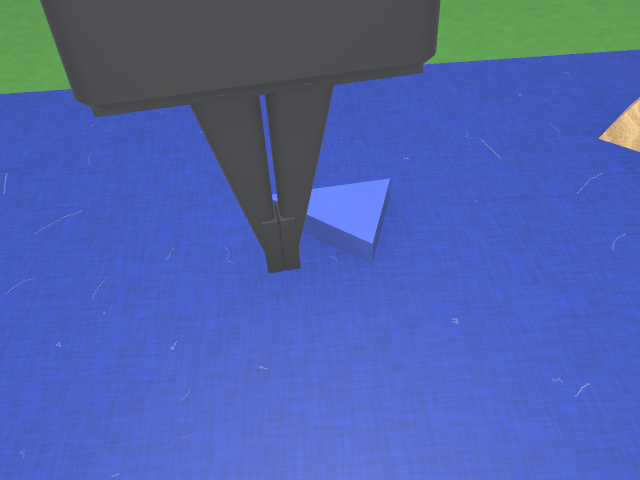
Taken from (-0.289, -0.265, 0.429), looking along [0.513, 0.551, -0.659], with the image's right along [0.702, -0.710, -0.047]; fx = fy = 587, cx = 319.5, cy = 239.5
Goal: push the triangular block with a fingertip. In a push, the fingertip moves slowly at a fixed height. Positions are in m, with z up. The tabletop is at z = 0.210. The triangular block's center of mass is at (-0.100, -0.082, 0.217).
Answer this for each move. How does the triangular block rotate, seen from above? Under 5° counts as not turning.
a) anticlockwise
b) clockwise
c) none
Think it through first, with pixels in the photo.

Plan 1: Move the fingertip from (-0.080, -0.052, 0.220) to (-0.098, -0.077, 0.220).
Center of mass: (341, 214)
Path: (329, 175) to (338, 205)
Looking along the push, its line passes 0.001 m right of the center of mass.
That leaves almost no lever to turn it.
Answer: c
